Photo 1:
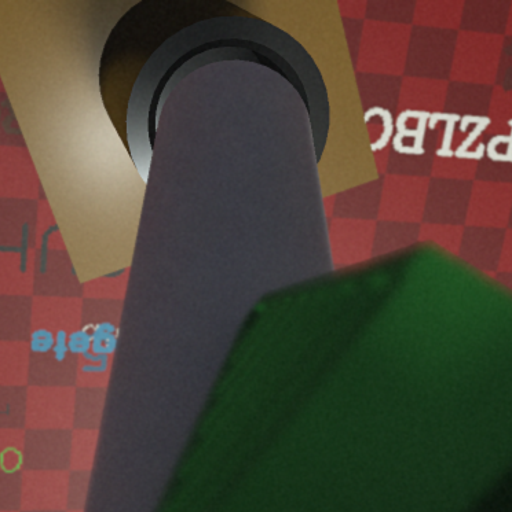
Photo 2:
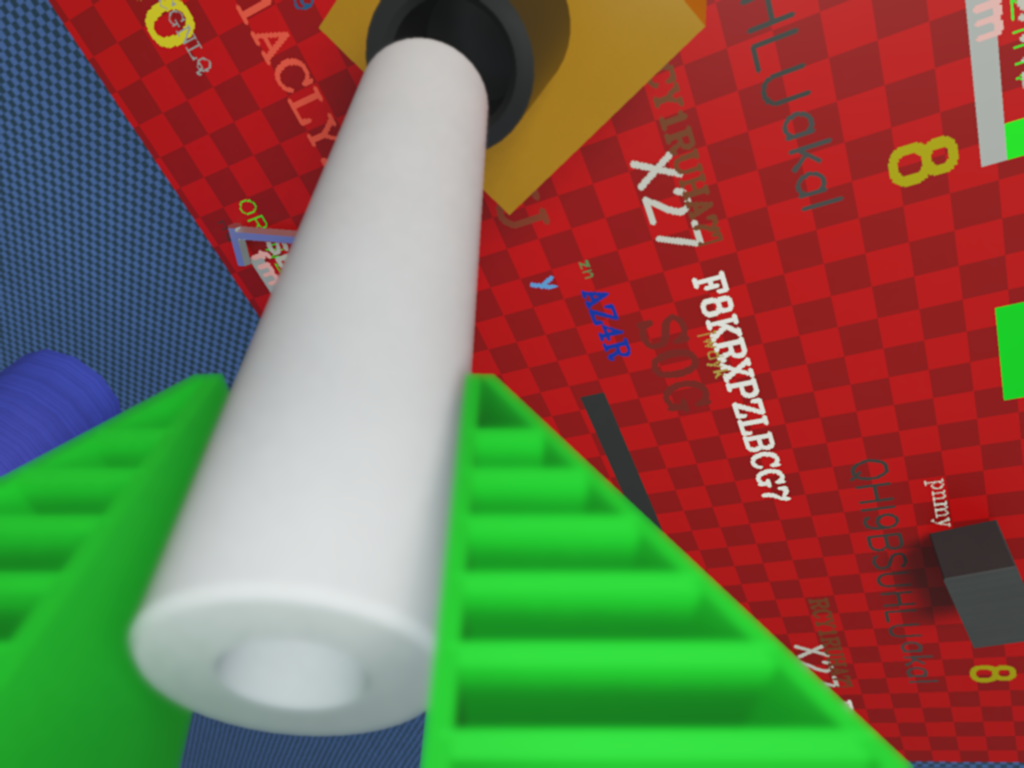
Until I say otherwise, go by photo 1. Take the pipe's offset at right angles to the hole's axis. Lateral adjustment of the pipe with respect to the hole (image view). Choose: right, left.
Right
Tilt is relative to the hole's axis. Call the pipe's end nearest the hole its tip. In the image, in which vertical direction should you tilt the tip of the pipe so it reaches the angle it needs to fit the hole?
Down
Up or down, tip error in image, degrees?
Up 7°
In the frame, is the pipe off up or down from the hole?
up
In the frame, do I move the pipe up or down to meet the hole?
down
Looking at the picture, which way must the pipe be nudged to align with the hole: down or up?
Down
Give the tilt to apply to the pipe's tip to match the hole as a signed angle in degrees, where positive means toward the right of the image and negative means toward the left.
-13°
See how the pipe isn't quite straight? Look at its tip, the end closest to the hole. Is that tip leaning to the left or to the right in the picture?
Right
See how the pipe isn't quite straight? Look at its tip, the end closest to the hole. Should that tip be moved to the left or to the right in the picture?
Left
